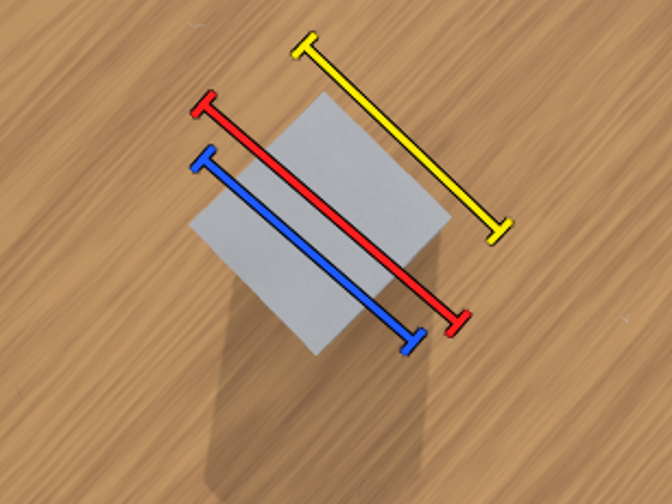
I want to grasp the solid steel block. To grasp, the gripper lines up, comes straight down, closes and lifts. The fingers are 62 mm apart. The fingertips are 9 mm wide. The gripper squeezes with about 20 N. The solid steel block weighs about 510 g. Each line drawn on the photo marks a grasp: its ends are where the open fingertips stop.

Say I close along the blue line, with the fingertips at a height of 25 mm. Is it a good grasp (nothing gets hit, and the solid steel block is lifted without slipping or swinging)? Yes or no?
Yes
